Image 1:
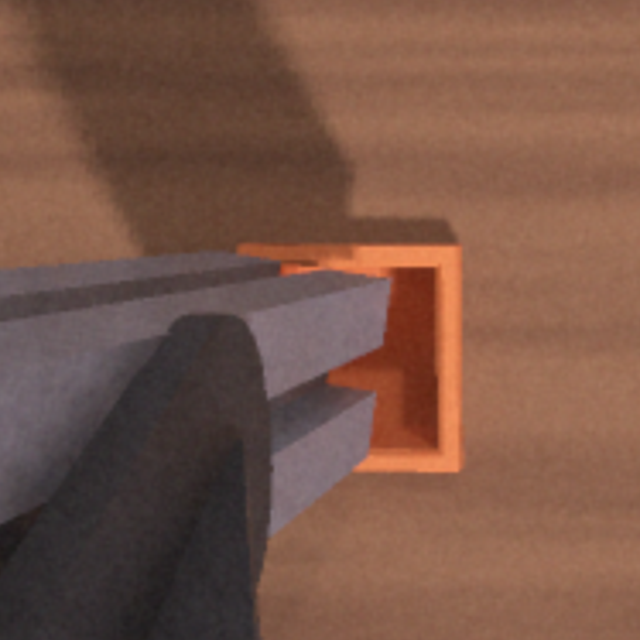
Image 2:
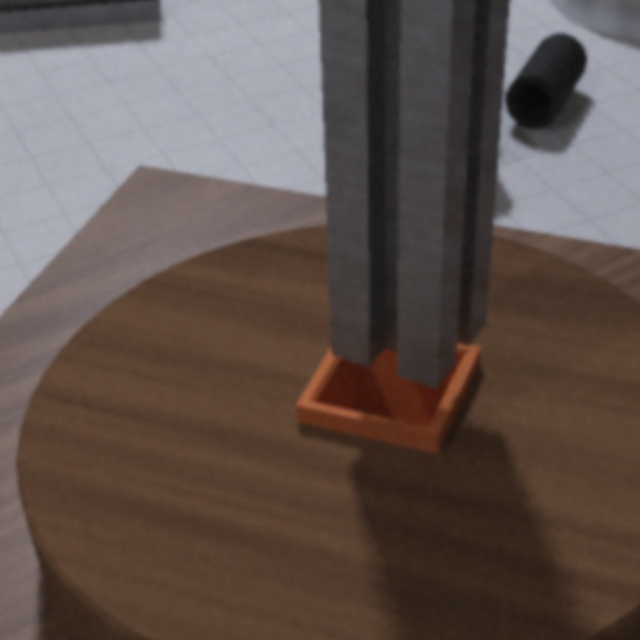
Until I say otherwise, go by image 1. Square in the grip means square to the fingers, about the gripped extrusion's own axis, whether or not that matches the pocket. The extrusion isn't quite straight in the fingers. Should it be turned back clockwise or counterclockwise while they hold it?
It should be turned back counterclockwise, 8 degrees.
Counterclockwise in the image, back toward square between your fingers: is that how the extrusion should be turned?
Yes
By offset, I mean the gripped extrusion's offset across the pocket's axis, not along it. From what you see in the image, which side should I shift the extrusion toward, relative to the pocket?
The right
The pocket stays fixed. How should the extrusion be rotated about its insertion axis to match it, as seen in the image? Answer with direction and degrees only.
counterclockwise 8 degrees
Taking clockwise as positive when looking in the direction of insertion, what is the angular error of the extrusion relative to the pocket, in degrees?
8°
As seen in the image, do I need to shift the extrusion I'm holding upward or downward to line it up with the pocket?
downward
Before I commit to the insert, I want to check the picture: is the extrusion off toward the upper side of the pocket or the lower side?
It's off toward the upper side in the picture.
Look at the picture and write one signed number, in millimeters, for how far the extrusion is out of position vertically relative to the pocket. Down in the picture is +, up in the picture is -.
-1.4 mm
